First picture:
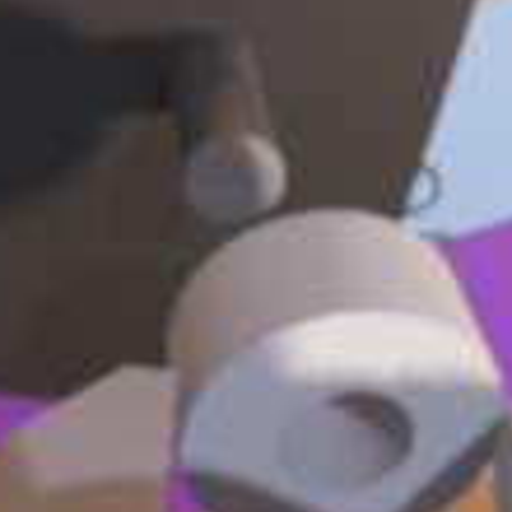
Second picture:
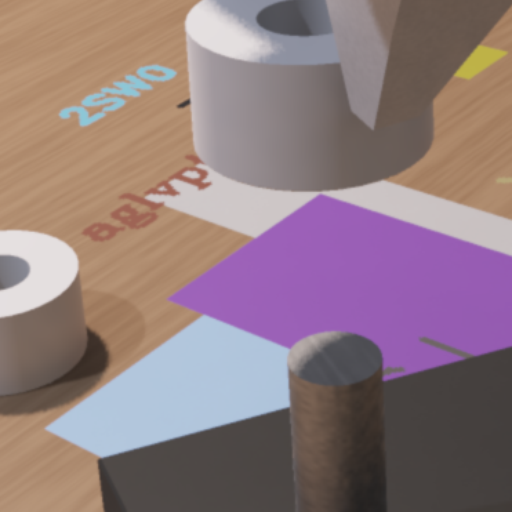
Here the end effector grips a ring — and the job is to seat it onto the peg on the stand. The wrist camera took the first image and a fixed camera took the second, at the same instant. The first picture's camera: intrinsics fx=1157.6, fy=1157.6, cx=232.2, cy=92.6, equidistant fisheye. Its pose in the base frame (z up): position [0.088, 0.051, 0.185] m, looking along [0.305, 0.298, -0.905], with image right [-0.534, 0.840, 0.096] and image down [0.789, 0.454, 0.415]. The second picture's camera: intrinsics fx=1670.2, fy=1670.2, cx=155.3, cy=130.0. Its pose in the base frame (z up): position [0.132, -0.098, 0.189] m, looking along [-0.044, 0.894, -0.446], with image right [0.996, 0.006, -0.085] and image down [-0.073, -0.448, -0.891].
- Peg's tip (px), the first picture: [233, 179]
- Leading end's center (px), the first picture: [315, 335]
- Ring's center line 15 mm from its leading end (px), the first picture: [340, 424]
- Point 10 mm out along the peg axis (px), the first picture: [241, 217]
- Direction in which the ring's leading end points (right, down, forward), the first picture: [-0.11, -0.44, 0.89]
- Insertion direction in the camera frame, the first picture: [-0.10, -0.42, 0.90]
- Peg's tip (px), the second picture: [334, 358]
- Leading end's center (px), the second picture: [312, 137]
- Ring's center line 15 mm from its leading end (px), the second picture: [309, 37]
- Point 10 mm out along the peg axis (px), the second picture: [332, 299]
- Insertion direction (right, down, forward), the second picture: [0.08, 0.89, 0.45]
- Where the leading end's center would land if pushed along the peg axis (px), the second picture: [322, 333]
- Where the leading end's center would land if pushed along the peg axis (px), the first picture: [278, 193]
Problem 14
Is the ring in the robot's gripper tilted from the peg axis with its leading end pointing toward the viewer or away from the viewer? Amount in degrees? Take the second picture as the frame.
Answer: Toward, 1°
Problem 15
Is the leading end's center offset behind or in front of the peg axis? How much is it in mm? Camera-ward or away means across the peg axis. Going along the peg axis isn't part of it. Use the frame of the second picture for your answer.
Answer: Behind, 6.3 mm
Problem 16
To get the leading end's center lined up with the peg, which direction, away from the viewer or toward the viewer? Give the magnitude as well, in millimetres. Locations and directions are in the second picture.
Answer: Toward, 6.3 mm
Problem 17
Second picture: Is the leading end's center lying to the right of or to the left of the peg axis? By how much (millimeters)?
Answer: Left, 1.6 mm
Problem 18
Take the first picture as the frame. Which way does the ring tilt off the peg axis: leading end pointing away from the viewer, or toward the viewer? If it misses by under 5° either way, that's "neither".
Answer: neither
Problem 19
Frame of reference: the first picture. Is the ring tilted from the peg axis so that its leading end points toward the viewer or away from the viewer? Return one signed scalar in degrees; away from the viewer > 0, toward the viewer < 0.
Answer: -2
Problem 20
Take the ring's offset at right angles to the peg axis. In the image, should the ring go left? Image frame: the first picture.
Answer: Yes
